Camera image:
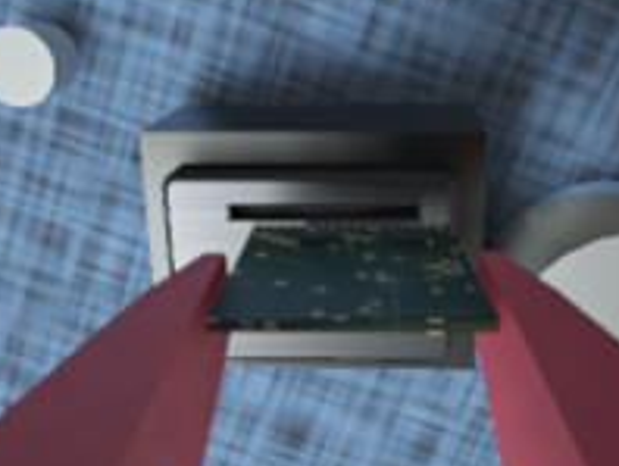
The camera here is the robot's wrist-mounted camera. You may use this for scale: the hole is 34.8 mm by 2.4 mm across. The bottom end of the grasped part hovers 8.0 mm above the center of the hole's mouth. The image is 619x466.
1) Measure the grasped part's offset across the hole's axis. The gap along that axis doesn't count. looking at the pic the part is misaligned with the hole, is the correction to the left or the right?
to the left
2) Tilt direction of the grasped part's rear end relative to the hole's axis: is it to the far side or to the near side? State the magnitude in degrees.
5° to the near side
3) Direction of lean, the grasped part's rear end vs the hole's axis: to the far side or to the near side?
Near side
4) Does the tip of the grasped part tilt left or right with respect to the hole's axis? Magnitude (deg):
2° left
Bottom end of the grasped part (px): (350, 228)
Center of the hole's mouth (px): (323, 213)
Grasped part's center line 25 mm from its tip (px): (351, 262)
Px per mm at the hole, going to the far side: 5.2
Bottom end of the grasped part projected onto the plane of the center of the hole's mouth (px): (352, 216)
